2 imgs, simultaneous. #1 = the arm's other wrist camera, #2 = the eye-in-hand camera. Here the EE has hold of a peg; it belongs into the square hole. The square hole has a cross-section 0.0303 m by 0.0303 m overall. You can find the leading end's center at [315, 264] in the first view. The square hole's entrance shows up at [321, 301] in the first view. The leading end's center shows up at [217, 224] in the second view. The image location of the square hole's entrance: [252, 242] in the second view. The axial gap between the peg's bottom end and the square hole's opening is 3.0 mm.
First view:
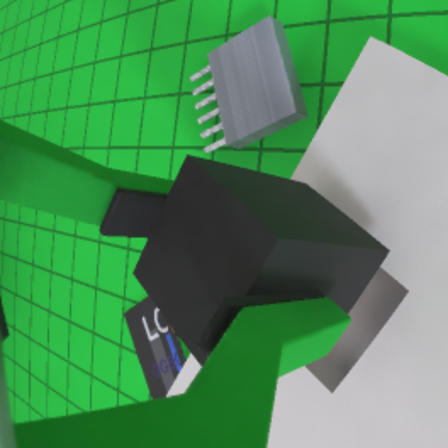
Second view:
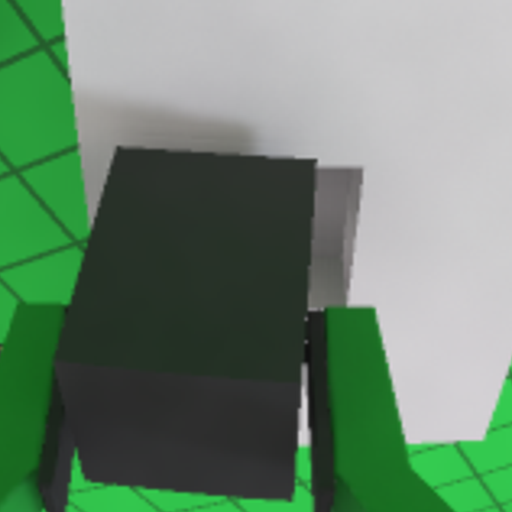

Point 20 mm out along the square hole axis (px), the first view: [270, 310]
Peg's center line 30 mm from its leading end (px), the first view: [217, 259]
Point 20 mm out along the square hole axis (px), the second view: [252, 350]
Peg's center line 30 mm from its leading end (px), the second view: [188, 400]
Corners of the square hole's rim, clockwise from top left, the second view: [143, 164], [364, 166], [347, 307], [155, 306]
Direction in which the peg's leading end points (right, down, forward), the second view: [0.09, -0.56, 0.82]
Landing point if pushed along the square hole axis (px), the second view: [218, 209]
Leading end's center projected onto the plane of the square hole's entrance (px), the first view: [322, 264]
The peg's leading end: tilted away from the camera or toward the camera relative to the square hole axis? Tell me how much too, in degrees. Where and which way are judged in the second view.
0 degrees
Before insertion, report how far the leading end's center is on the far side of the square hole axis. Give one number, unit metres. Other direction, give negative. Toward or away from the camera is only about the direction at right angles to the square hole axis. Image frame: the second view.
-0.0068
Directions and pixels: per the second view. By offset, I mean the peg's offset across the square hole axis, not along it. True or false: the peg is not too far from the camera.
True
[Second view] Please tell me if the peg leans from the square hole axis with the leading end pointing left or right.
Right
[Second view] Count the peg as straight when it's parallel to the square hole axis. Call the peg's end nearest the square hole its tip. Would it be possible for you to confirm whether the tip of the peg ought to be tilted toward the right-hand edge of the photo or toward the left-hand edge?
It ought to be tilted toward the left-hand edge.
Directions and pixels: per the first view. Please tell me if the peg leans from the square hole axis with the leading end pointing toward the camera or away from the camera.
Toward
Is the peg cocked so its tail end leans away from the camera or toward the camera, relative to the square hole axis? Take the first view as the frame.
Away
